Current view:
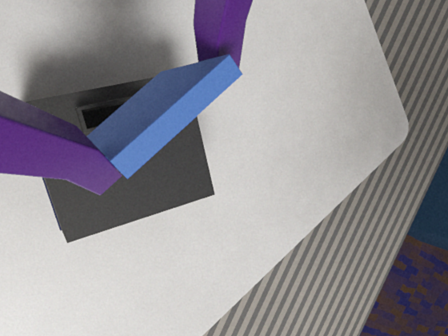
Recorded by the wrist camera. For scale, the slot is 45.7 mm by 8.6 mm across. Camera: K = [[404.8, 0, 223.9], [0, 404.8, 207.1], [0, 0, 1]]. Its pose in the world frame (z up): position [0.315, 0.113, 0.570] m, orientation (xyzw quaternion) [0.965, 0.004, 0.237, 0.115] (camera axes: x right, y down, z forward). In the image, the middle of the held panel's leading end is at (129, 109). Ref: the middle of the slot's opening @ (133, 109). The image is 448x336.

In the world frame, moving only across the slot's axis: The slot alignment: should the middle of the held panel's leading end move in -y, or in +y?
+y
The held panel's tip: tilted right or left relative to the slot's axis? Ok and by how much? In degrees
3.1° right
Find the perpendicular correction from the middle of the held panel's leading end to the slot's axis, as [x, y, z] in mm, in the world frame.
[4.4, 1.4, 0.0]
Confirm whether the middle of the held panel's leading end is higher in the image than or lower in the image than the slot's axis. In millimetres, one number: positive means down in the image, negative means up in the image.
+1.2
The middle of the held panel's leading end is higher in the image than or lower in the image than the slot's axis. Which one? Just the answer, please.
Lower
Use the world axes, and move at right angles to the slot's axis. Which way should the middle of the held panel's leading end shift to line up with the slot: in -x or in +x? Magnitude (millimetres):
4.4 mm +x
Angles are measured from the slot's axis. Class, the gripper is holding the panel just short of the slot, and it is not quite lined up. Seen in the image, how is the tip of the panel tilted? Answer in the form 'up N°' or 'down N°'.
up 5.0°
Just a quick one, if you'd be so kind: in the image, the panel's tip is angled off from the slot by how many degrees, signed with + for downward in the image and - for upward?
-5.0°
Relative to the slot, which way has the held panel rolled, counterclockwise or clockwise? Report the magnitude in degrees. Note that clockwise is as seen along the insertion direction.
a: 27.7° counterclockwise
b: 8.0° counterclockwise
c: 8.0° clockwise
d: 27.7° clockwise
a
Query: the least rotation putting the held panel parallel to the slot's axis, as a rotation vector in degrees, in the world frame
[-5, 3, 0]
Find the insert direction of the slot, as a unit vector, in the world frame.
[0.02, -0.08, -1.00]
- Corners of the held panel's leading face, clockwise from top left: (85, 137), (160, 71), (170, 84), (96, 148)
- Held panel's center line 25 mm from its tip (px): (140, 111)
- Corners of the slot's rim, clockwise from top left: (81, 110), (175, 90), (180, 108), (86, 129)
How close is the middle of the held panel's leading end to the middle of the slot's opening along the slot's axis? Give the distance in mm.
Unclear when looking along the axis: probably 0 to 19 mm. A look from the side would help.
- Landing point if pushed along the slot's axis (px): (123, 111)
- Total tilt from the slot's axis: 5.9°
